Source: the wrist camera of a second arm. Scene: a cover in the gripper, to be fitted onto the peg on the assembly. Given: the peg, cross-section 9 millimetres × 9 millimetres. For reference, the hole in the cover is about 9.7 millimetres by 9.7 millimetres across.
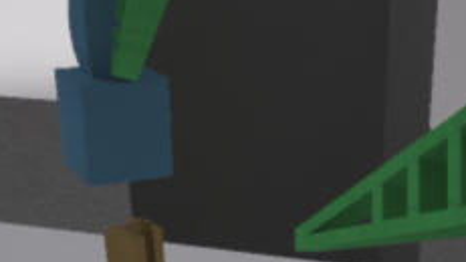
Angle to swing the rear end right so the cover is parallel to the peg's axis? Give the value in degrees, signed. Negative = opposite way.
-2

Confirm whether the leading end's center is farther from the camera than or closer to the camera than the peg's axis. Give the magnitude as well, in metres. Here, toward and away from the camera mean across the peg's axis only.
closer, 0.0015 m

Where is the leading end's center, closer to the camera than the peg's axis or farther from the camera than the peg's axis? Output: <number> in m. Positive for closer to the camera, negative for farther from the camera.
0.0015

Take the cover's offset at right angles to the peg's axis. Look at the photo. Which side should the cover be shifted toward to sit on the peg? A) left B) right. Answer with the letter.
B

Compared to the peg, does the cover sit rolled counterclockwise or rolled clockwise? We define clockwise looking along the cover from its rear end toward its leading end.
clockwise

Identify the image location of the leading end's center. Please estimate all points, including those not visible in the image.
[118, 169]

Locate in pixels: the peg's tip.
[132, 223]

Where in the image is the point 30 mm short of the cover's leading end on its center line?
[106, 18]

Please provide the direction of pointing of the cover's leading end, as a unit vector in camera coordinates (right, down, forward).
[-0.04, 0.88, 0.47]

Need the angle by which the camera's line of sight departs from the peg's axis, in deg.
70°

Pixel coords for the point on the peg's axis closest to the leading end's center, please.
[126, 166]

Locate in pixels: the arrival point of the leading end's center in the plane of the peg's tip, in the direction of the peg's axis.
[124, 226]

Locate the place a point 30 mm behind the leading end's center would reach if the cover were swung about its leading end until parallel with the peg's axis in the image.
[101, 18]
